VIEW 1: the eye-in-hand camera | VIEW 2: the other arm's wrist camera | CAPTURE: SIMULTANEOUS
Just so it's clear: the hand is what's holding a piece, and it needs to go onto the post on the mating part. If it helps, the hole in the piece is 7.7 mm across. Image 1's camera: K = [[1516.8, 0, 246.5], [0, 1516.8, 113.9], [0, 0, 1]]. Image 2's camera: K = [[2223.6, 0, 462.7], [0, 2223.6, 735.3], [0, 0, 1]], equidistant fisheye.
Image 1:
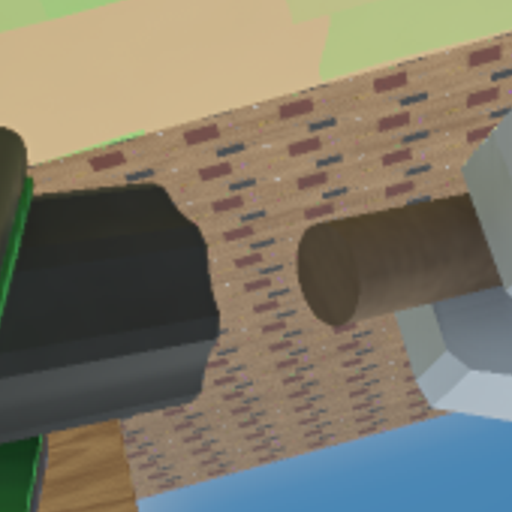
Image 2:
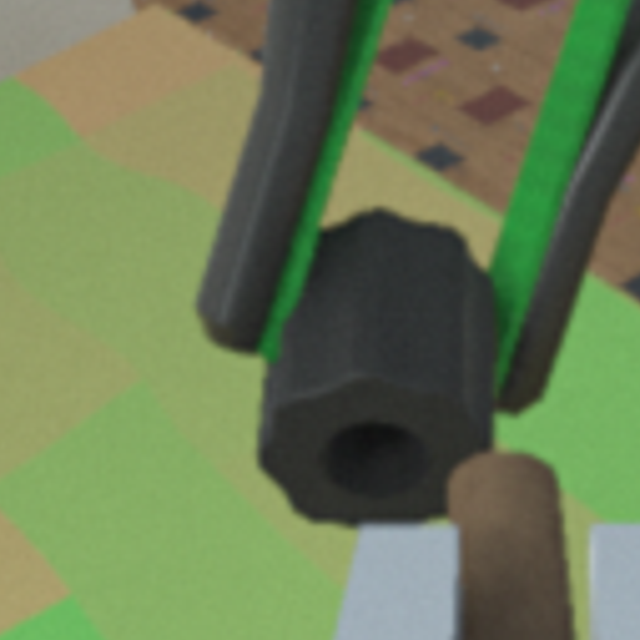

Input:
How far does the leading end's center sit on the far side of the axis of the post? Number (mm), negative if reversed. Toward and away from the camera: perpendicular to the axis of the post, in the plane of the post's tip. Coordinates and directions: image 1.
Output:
+10
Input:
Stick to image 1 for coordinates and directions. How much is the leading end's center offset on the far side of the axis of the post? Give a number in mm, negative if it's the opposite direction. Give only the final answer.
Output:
+10
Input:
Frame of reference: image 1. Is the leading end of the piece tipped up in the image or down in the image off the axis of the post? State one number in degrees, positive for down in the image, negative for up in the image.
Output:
+2.8
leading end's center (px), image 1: (157, 295)
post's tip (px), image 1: (327, 274)
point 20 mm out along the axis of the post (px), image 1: (75, 331)
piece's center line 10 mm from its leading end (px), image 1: (35, 314)
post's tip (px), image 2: (503, 488)
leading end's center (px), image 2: (375, 460)
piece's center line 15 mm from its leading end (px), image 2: (382, 316)
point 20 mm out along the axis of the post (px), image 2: (485, 282)
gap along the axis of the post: 8 mm
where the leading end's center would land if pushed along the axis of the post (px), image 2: (378, 549)
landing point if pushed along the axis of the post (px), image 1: (249, 275)
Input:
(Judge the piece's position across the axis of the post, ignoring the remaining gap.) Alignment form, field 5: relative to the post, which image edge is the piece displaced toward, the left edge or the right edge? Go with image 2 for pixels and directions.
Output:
Left edge
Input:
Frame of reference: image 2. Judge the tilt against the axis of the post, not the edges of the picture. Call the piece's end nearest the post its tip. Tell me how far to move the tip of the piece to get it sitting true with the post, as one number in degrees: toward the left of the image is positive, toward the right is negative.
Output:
-3.6°
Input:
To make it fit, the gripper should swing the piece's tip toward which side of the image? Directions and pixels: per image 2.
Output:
Right
